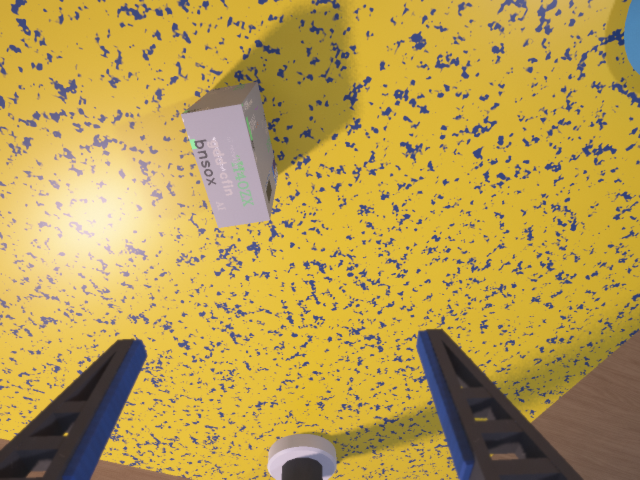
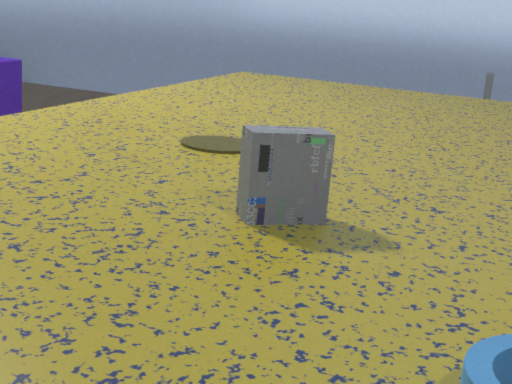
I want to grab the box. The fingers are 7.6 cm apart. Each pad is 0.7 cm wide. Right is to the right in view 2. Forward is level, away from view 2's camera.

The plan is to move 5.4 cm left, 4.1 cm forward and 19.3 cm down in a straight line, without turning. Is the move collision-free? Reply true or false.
true
